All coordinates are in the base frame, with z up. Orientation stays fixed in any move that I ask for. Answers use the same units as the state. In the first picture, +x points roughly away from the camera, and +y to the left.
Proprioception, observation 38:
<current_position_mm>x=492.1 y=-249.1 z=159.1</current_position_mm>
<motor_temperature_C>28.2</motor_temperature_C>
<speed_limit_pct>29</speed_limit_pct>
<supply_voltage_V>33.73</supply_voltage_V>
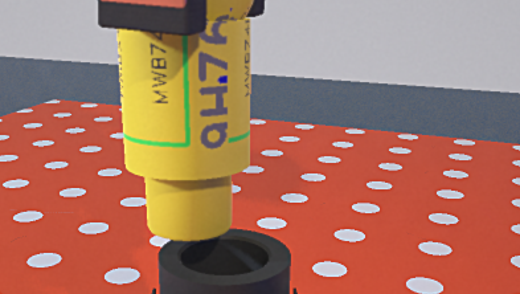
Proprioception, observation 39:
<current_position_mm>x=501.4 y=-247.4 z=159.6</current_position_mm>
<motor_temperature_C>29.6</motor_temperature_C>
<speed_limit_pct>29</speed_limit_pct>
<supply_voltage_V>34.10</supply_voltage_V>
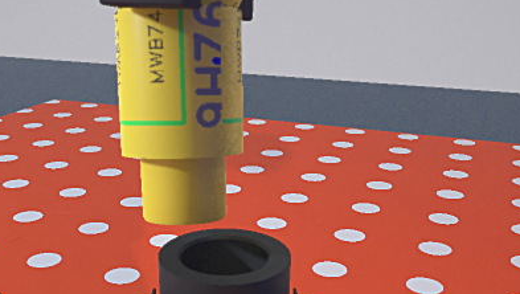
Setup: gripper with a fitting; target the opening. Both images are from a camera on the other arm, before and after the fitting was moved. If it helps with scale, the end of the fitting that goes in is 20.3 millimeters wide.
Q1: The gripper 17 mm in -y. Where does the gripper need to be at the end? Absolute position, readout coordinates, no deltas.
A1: x=501.4 y=-264.4 z=159.6

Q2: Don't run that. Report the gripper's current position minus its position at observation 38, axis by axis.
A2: x=9.3 y=1.7 z=0.5
